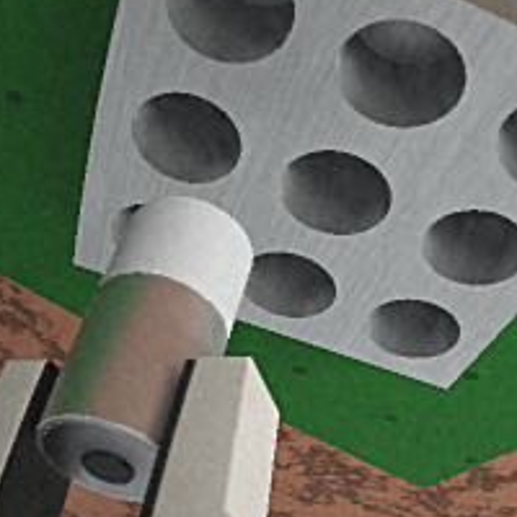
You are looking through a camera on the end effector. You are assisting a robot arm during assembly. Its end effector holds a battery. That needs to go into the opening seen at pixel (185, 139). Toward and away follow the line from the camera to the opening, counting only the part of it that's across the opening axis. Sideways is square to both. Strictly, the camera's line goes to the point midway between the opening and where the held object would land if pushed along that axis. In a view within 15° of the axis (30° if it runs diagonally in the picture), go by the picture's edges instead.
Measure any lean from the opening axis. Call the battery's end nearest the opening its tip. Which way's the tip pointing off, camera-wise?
Away from the camera.
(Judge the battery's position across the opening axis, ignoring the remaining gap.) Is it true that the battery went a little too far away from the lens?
No
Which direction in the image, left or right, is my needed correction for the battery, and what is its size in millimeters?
Left, 10.1 mm
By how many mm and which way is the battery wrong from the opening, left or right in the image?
10.1 mm right
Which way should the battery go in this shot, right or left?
It should go left.
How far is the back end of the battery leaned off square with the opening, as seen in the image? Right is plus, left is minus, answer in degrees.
-2°
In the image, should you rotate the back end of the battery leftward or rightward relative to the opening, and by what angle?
Rightward, 2°
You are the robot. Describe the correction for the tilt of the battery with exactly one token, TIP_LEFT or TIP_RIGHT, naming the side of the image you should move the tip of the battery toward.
TIP_LEFT
